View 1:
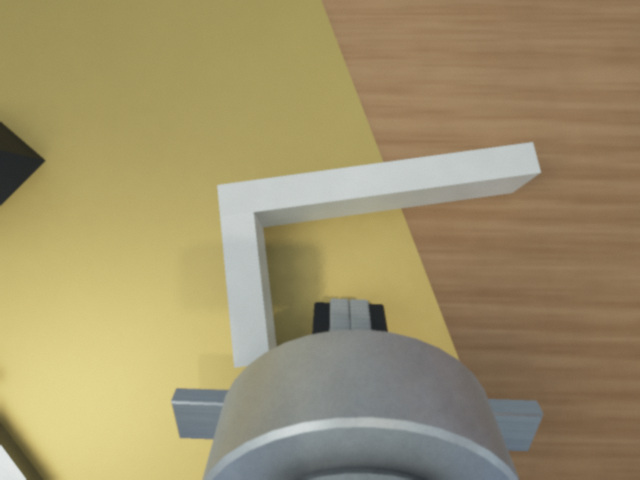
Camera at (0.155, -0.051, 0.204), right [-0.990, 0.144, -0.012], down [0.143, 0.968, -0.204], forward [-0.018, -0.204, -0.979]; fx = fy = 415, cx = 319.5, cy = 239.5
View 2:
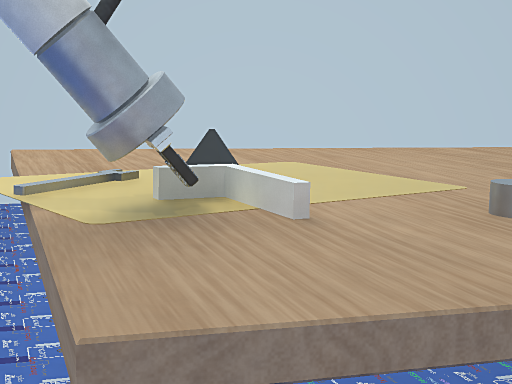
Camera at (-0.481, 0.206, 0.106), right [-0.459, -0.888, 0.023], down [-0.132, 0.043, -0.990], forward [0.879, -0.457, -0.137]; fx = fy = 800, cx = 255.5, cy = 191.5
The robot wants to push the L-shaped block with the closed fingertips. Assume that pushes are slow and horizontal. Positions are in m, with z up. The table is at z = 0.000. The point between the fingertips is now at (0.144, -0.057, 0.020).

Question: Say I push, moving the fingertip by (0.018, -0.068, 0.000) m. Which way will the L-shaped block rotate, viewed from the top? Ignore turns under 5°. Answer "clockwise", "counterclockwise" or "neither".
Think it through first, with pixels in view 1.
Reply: The push goes from (348, 309) to (287, 170).
In view 1, it goes mostly up.
The center of mass is at (337, 219).
The push's line passes left of the center of mass.
Pushing up, left of the center of mass, turns it clockwise.
Answer: clockwise

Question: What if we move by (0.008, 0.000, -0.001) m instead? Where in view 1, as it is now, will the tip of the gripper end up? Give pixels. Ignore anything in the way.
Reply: (330, 312)

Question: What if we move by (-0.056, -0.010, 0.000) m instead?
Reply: (469, 269)

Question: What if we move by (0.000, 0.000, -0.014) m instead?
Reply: (346, 311)

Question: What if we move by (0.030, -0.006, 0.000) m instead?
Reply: (277, 306)

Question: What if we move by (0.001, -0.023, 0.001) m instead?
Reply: (339, 258)
